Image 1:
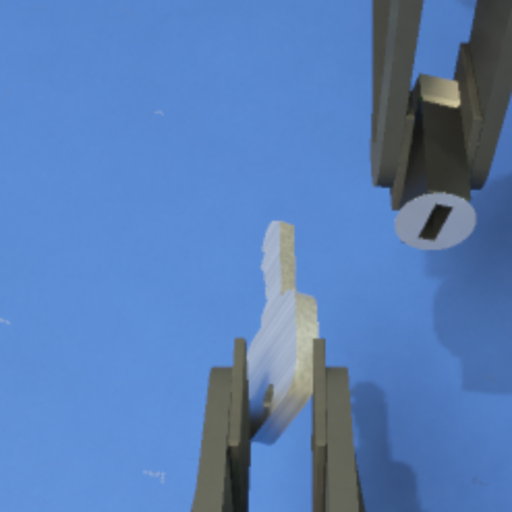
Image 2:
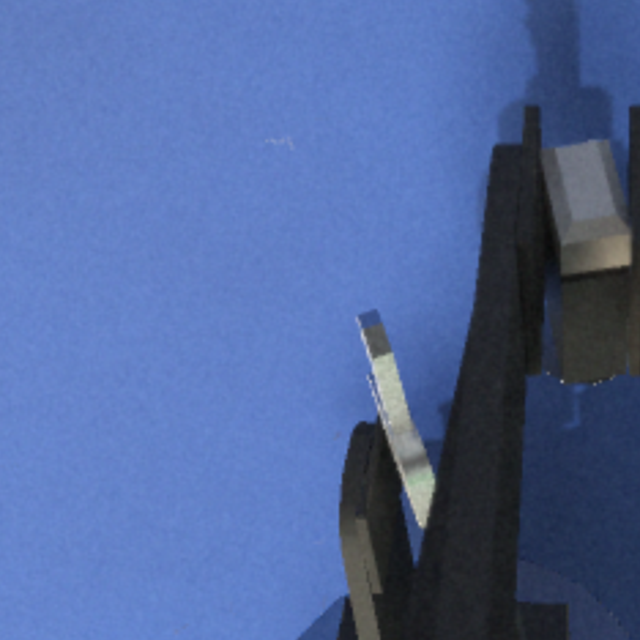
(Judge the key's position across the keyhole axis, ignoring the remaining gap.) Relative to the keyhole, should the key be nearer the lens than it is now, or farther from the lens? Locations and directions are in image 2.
Nearer

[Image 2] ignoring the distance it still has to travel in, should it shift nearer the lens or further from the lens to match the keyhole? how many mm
nearer the lens, 7 mm

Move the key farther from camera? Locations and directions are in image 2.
No

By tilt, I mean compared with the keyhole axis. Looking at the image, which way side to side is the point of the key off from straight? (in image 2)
Left

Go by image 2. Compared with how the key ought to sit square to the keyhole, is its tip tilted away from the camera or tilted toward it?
Away from the camera

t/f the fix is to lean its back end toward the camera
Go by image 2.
false

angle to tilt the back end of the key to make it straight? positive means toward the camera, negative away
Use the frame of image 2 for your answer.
-5°

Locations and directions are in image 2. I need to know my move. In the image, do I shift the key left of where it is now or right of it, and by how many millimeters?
Right of it, 28 mm

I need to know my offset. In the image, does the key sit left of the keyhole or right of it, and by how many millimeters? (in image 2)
Left of it, 28 mm
